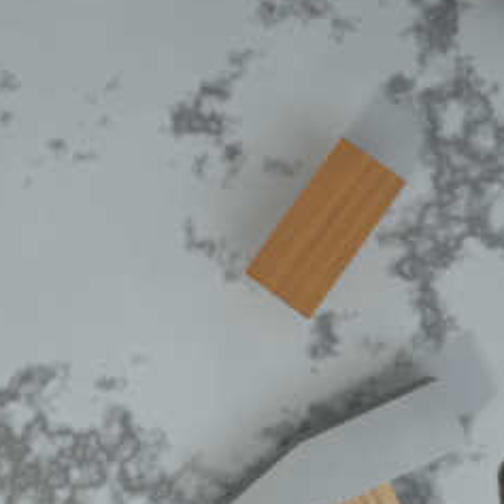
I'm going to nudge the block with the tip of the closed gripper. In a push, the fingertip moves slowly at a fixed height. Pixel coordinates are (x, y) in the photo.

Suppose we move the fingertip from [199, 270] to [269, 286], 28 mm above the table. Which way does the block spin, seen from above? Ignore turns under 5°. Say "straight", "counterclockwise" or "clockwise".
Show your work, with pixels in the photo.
In the photo, it goes mostly right.
The center of mass is at [324, 230].
The push's line passes below the center of mass.
Pushing right, below the center of mass, turns it counterclockwise.
Answer: counterclockwise
